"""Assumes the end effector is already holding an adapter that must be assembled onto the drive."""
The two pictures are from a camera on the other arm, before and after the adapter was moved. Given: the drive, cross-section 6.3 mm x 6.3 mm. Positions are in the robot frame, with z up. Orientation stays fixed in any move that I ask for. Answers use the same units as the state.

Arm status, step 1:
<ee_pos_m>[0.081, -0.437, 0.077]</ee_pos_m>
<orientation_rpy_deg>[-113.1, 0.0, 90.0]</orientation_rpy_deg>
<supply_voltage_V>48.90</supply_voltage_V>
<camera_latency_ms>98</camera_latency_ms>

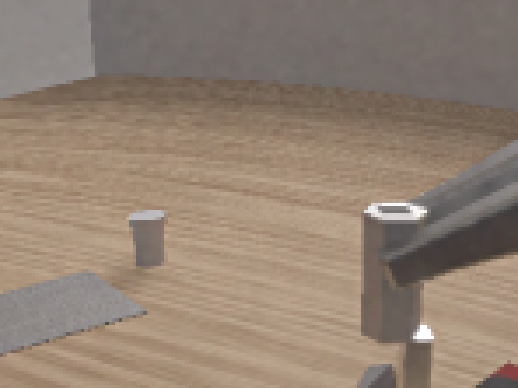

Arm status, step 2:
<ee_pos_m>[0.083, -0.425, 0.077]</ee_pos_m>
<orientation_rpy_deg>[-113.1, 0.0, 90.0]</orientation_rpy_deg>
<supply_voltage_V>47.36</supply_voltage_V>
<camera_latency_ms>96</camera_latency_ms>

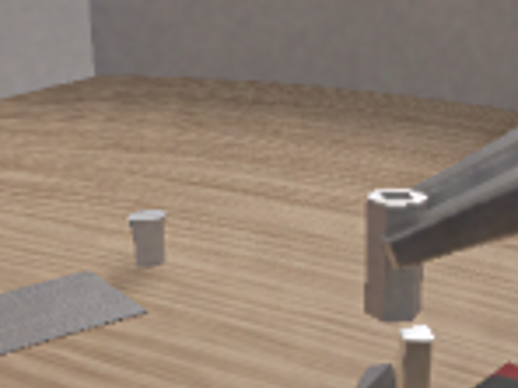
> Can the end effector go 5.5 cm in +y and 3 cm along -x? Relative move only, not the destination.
[-0.030, 0.055, 0.000]
